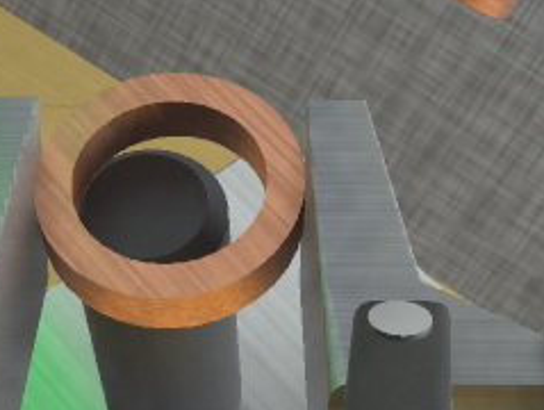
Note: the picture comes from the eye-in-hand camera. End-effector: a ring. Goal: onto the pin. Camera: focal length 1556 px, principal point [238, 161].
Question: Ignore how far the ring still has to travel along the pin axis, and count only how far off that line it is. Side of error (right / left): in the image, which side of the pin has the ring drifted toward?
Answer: Right
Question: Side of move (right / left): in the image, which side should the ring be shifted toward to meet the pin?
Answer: Left
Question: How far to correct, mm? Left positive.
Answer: 3 mm
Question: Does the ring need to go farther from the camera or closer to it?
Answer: Farther from the camera, by 3 mm.
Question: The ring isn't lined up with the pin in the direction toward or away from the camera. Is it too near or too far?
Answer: Too near
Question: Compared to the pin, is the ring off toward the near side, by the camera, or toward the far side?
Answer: Toward the near side, 3 mm.
